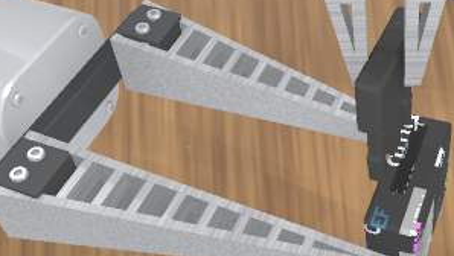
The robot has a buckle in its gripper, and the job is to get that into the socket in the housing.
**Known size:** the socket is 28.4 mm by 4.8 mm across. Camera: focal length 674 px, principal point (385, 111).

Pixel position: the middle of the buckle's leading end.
(390, 148)
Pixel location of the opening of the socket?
(409, 156)
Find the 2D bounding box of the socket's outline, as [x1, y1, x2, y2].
[388, 122, 428, 194]
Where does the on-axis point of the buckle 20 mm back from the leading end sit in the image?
(390, 100)
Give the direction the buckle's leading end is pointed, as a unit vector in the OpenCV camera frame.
[0.01, 0.68, 0.73]
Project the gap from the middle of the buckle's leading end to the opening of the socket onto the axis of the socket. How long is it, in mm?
11.3 mm
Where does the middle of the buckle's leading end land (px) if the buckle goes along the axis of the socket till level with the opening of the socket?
(391, 172)
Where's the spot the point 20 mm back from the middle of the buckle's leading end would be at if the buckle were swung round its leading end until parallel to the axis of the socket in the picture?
(390, 100)
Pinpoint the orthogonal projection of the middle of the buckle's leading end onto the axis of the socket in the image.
(409, 132)
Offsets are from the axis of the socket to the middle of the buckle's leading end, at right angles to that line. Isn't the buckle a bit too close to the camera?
Yes
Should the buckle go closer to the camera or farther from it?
Farther
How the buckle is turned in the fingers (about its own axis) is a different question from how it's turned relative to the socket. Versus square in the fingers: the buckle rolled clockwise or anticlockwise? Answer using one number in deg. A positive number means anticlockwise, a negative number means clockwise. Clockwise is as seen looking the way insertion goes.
-20.7
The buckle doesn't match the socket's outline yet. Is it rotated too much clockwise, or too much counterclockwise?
It's rotated too much clockwise.
